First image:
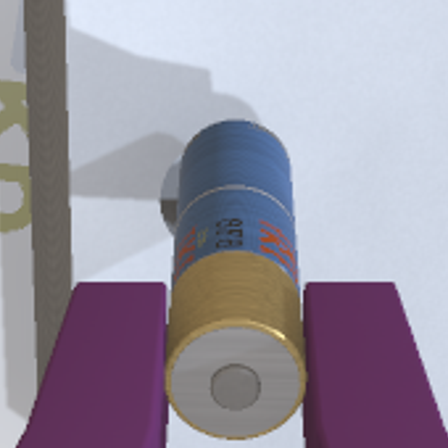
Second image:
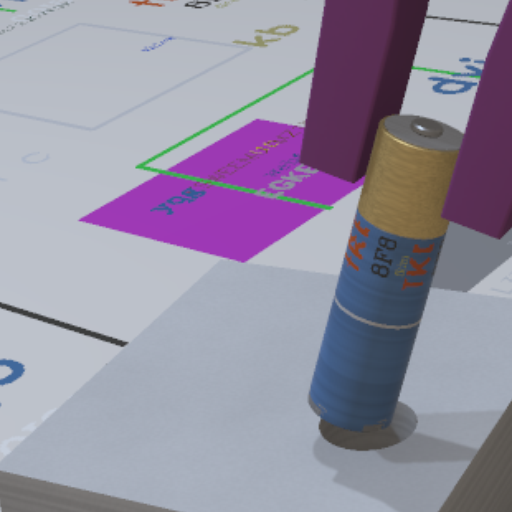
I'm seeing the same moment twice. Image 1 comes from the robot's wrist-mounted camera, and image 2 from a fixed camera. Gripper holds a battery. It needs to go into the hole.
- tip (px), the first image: (235, 169)
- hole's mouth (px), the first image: (220, 196)
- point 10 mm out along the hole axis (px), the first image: (241, 219)
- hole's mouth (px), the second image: (368, 423)
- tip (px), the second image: (349, 409)
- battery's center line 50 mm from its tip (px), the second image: (425, 131)
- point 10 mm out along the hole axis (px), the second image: (362, 371)
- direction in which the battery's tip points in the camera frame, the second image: [-0.19, 0.90, 0.39]
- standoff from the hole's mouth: 5.9 mm
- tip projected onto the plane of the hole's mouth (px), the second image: (352, 439)
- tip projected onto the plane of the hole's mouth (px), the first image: (222, 156)

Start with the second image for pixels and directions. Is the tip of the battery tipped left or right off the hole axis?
left

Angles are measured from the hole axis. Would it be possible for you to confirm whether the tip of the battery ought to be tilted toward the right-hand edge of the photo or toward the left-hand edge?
It ought to be tilted toward the right-hand edge.

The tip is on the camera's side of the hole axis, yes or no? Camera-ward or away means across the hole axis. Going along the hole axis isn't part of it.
yes

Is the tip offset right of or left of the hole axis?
left

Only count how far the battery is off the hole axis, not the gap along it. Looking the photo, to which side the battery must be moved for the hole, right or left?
Right
